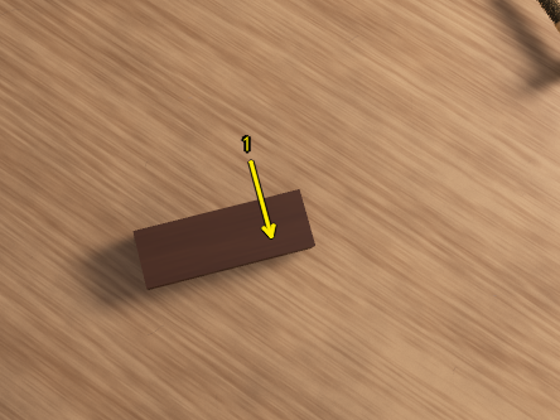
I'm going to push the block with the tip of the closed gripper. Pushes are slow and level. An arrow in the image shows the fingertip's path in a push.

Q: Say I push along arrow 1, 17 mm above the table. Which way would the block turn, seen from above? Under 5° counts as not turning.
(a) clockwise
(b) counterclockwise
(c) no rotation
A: a
